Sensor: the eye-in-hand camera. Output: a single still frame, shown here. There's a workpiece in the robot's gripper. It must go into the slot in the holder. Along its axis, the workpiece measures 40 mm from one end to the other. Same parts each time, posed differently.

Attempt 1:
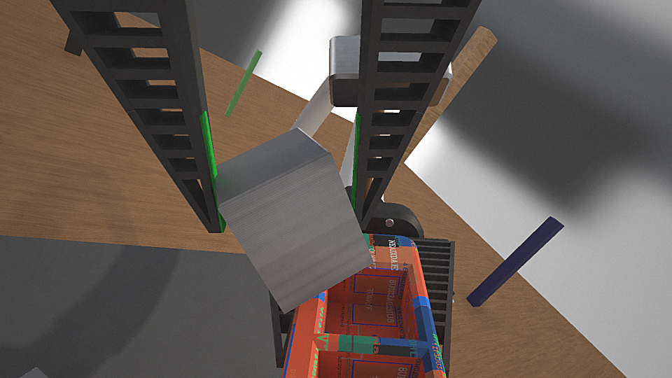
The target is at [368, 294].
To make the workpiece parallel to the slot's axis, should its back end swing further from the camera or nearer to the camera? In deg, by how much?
further, 2°
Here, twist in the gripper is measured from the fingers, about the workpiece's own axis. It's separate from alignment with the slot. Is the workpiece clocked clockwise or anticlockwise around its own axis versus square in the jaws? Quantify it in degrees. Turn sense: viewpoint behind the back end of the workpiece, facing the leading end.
anticlockwise, 18°

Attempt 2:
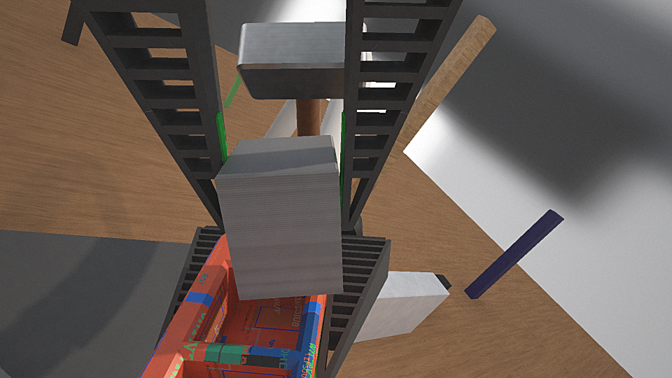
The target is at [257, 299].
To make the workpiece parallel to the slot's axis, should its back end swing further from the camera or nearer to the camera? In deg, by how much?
nearer, 6°
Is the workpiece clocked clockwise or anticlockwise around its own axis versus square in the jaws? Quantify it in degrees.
0°

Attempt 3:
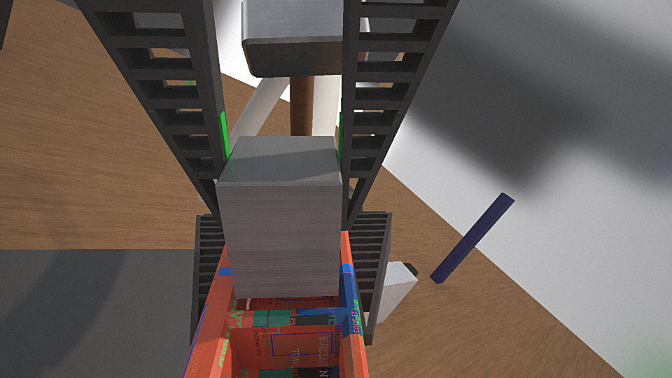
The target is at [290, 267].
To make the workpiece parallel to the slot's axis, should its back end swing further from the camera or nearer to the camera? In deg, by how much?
0°
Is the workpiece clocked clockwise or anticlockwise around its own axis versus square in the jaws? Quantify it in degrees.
0°

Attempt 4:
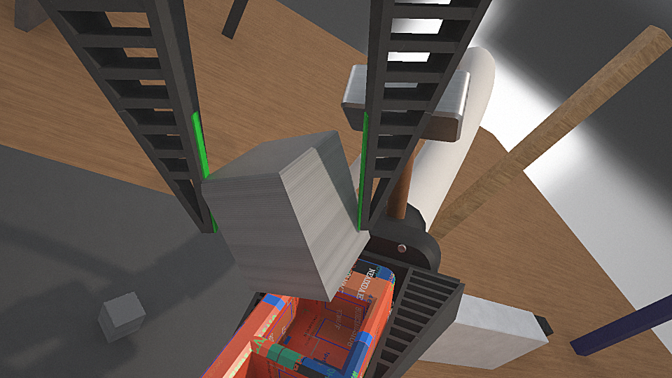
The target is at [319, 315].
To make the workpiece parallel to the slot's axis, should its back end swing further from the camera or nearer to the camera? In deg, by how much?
nearer, 9°
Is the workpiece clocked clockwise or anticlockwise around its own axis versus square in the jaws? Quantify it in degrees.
clockwise, 31°

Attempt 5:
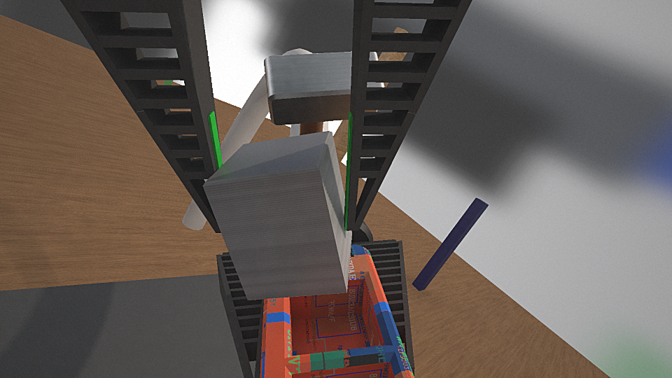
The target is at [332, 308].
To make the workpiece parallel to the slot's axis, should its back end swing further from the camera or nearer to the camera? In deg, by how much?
nearer, 4°
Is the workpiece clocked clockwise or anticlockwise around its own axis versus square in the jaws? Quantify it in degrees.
clockwise, 9°

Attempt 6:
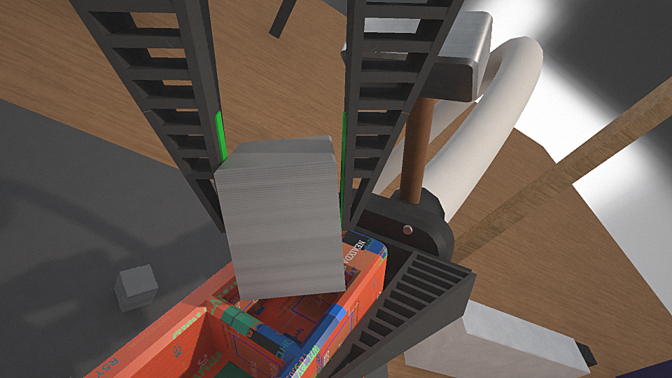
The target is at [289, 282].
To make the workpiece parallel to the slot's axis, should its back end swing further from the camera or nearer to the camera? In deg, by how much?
nearer, 10°
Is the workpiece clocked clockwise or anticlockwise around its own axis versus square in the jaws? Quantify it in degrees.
0°

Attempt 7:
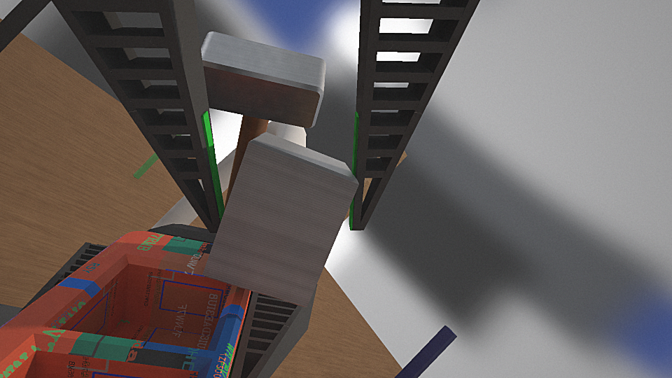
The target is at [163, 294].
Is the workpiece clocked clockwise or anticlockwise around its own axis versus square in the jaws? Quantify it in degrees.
anticlockwise, 1°

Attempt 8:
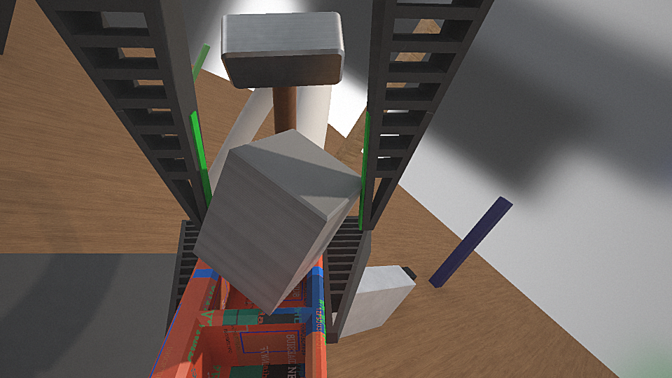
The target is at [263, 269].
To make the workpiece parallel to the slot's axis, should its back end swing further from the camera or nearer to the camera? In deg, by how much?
further, 9°
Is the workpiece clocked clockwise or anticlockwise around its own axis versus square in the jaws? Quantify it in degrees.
clockwise, 30°
